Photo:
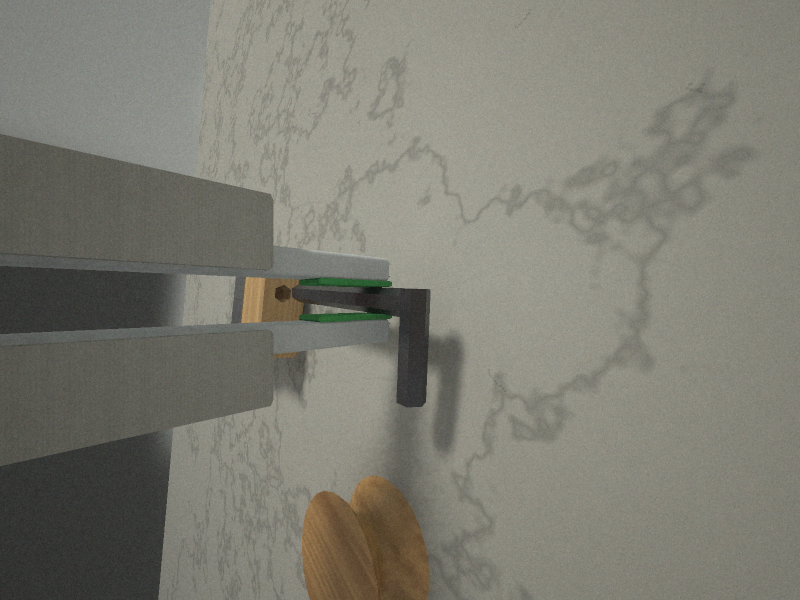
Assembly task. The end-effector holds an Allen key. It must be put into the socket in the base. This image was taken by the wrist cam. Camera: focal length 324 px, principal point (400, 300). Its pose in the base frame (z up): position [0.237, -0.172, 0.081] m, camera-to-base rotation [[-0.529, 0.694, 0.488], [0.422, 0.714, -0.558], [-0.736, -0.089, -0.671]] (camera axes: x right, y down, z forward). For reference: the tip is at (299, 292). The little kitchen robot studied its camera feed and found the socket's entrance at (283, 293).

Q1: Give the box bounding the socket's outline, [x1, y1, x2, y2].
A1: [274, 285, 291, 302]

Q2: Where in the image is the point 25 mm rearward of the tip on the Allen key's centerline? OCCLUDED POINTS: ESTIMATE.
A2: (324, 295)

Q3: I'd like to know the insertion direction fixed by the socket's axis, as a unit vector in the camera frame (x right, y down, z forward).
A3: [-0.67, -0.01, 0.74]

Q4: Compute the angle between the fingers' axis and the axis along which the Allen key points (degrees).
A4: 87.3

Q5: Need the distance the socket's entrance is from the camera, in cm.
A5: 17.1 cm

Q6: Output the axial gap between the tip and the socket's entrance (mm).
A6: 15

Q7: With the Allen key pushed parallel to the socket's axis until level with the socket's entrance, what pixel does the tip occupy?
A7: (285, 292)

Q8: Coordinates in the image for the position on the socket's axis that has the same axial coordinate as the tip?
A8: (296, 293)

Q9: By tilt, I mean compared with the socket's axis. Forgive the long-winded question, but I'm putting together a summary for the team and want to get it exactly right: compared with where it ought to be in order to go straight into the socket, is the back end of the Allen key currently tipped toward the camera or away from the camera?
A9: Toward

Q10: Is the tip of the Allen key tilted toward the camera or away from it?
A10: away

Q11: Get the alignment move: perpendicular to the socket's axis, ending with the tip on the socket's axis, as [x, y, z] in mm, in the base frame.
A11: [0.4, 0.4, 1.4]

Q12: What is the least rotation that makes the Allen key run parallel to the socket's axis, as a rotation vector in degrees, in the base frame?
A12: [-1, -1, 3]

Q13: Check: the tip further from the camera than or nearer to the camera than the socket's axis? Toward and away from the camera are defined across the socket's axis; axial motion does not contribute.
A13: further

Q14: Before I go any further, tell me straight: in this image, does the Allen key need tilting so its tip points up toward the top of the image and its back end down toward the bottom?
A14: No
